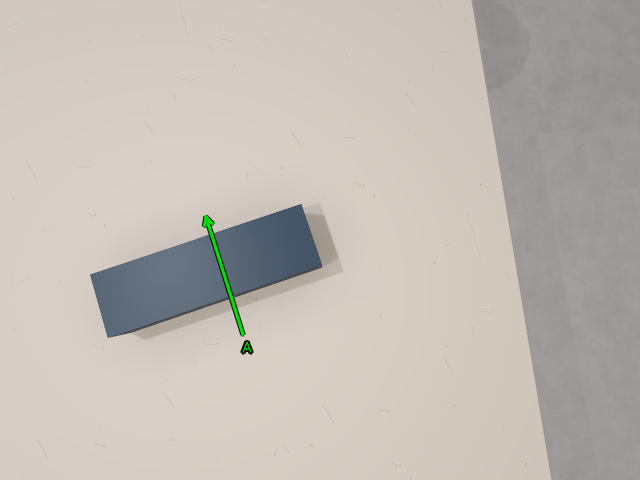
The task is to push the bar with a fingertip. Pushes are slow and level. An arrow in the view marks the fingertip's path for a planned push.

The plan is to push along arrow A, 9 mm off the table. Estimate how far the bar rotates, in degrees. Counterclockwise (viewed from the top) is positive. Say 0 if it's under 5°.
47

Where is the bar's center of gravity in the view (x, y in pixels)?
(212, 270)
